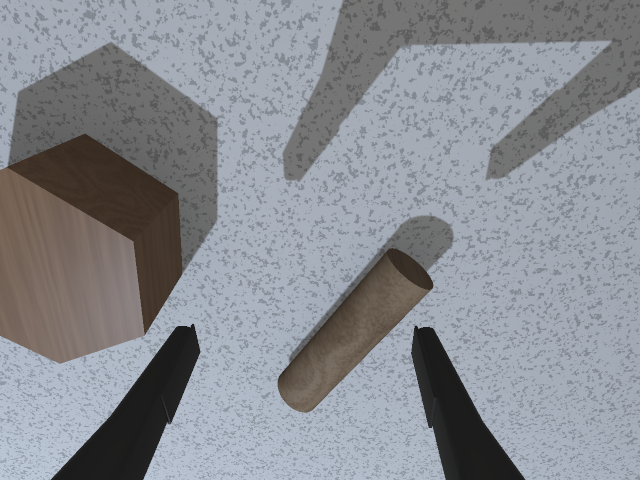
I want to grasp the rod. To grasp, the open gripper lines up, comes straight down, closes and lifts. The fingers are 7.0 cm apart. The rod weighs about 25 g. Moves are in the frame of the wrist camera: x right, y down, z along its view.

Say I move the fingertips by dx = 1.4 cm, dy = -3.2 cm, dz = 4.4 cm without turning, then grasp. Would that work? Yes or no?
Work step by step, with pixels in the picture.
Open fingertips: (260, 240) and (420, 239)
Their height above the table: 0.2 cm
Way in: clear.
The fingers overlap it by 2.1 cm from their tips.
They meet a corner or a slope.
That's too steep for friction to hold.
Answer: No

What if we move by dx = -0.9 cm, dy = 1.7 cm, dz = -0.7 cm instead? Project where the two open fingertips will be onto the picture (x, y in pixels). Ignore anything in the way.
(163, 398) and (389, 401)
